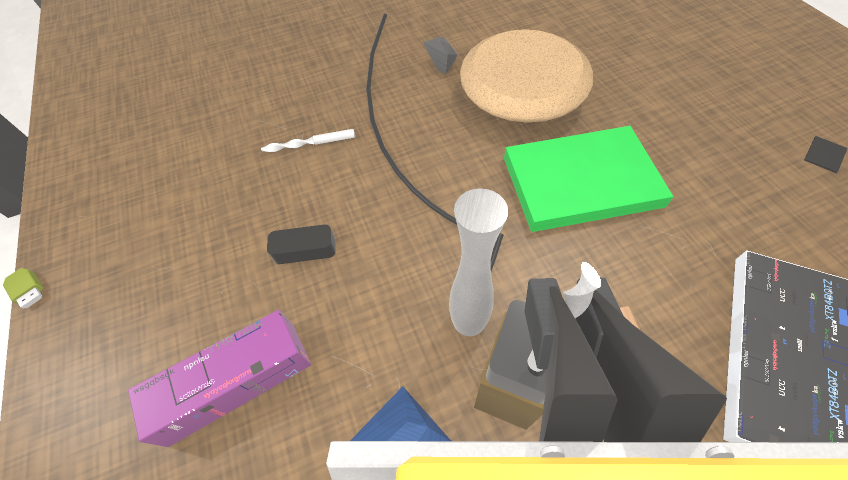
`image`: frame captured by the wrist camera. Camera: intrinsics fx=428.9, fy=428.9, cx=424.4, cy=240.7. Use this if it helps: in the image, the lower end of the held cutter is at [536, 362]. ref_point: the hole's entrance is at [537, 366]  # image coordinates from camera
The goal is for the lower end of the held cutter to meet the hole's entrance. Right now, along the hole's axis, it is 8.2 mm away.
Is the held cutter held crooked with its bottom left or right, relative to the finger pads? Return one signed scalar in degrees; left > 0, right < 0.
0
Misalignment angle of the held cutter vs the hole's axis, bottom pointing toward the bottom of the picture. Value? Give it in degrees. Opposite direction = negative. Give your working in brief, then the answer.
Bottom at [536, 362]
50 mm back along its center line: [562, 321]
If it were straight, that would be at [562, 321]
The difference has a component of 0.5 px toward the top of the picture
At about 2.88 px/mm, that's 0.5 / 2.88 = 0.2 mm
Its back end leans asin(0.2 / 50) = 0° that way
Answer: 0
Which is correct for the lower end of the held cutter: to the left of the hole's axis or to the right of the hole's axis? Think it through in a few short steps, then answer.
Bottom at [536, 362], hole at [537, 366]
Gap along the axis ≈ 8.2 mm
Pushed straight in, it lands at [533, 367]
Its miss has a component of 3.9 px left
Scale that way ≈ 2.24 px/mm
Offset = 3.9 / 2.24 = 1.7 mm
Answer: left
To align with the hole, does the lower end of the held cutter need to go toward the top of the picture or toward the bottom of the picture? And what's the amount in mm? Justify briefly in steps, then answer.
Bottom at [536, 362], hole at [537, 366]
Gap along the axis ≈ 8.2 mm
Pushed straight in, it lands at [533, 367]
Its miss has a component of 1.0 px toward the bottom of the picture
Scale that way ≈ 2.25 px/mm
Offset = 1.0 / 2.25 = 0.4 mm
Answer: up, 0.4 mm
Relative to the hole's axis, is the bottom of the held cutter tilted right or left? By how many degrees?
0°
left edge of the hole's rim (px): [527, 366]
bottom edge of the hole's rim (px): [538, 376]
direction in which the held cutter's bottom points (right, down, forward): [0.05, 0.52, 0.85]
